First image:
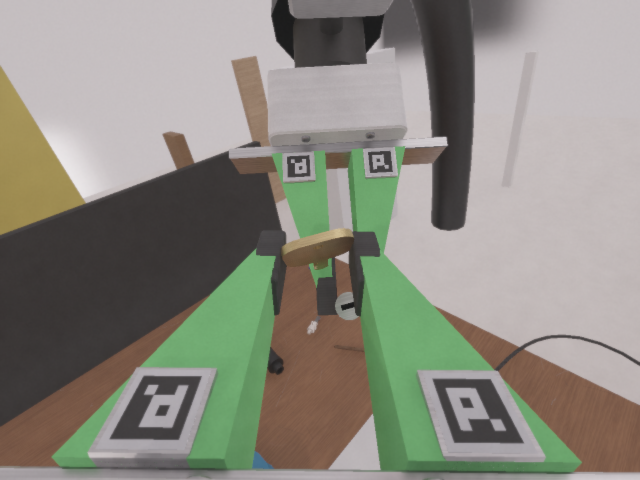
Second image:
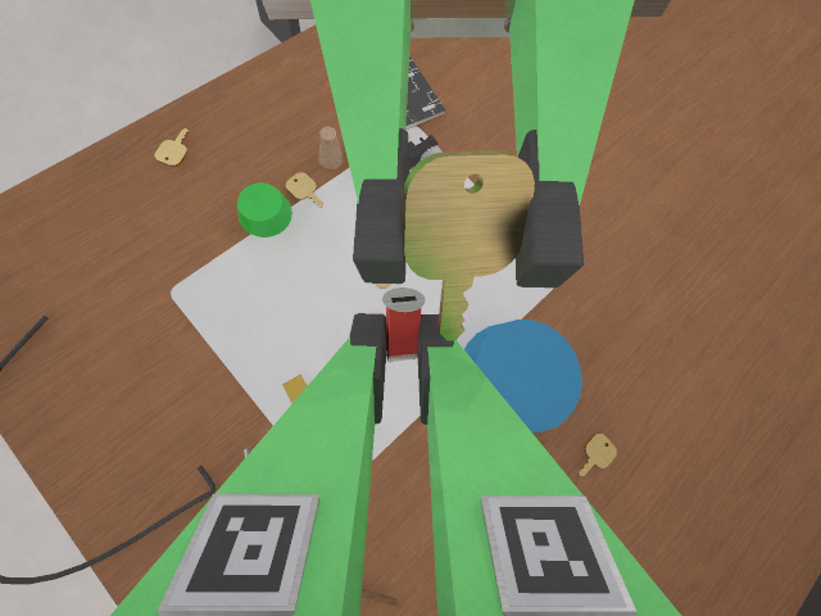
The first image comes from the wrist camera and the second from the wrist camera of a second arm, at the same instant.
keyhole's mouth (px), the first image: (349, 305)
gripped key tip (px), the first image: (320, 267)
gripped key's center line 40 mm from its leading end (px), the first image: (317, 244)
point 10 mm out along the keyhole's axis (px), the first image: (350, 303)
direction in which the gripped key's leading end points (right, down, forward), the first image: [0.04, 0.31, 0.95]
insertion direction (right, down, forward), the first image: [0.05, 0.31, 0.95]
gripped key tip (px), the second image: (450, 338)
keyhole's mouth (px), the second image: (403, 299)
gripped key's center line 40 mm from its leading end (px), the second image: (470, 188)
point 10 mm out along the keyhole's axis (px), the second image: (405, 271)
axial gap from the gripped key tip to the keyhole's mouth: 1.4 mm
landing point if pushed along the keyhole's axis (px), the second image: (450, 342)
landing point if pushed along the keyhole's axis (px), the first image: (320, 267)
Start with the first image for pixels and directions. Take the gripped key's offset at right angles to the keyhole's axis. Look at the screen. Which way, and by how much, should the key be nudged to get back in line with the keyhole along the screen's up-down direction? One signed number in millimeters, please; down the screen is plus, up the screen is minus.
+18.6 mm
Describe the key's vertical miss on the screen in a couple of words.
Too far up
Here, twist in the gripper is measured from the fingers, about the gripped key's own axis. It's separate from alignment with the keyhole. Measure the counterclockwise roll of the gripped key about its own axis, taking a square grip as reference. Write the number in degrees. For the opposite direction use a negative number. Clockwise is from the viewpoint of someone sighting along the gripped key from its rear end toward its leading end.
16
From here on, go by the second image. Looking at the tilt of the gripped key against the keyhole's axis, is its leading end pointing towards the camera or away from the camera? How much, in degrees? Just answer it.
0°
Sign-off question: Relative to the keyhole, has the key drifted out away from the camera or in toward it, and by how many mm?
In toward the camera, 18.0 mm
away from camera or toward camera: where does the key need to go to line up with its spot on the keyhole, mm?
away from camera, 18.0 mm
